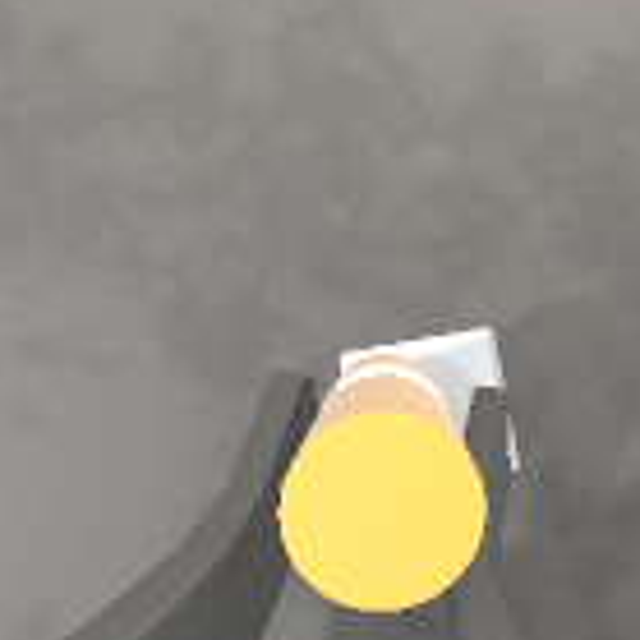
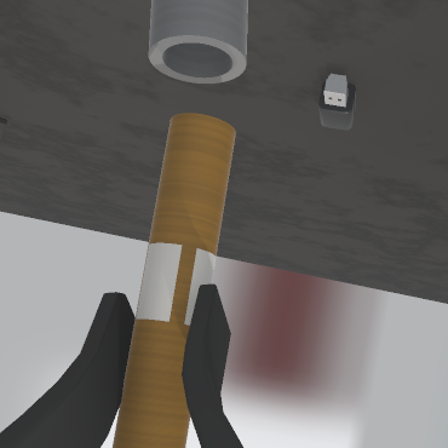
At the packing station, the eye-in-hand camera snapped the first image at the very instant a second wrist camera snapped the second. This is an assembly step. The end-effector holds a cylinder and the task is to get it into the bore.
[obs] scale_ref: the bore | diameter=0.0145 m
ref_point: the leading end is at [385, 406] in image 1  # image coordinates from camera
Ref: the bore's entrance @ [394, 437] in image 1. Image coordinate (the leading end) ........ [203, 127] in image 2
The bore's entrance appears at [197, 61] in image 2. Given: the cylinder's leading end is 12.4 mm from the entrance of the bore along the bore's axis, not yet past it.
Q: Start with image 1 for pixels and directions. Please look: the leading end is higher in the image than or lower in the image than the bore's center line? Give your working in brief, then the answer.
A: Leading end at [385, 406], bore at [394, 437]
Gap along the axis ≈ 12.4 mm
Pushed straight in, it lands at [396, 400]
Its miss has a component of 37.0 px up in the image
Scale that way ≈ 7.26 px/mm
Offset = 37.0 / 7.26 = 5.1 mm
Answer: Higher

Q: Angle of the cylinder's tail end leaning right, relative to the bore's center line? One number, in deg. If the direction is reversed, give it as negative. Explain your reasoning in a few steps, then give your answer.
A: Leading end at [385, 406]
50 mm back along its center line: [384, 452]
If it were straight, that would be at [317, 443]
The difference has a component of 66.1 px right
At about 11.0 px/mm, that's 66.1 / 11.0 = 6.0 mm
Its tail end leans asin(6.0 / 50) = 7° that way, so its leading end points left
Answer: 7

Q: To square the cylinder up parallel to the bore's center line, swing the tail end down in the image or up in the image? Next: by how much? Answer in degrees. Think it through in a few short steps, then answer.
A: Leading end at [385, 406]
50 mm back along its center line: [384, 452]
If it were straight, that would be at [317, 443]
The difference has a component of 10.0 px down in the image
At about 10.75 px/mm, that's 10.0 / 10.75 = 0.9 mm
Its tail end leans asin(0.9 / 50) = 1° that way, so its leading end points up in the image
Answer: 1 degree up

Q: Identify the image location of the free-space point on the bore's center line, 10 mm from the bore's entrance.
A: [385, 444]

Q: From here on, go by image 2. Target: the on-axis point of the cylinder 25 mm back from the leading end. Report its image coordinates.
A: [184, 241]

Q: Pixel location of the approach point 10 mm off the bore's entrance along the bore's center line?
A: [196, 106]

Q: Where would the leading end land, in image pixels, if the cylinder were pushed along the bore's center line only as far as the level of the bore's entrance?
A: [205, 72]

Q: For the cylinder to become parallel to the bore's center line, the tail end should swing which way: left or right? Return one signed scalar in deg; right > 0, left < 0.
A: 7
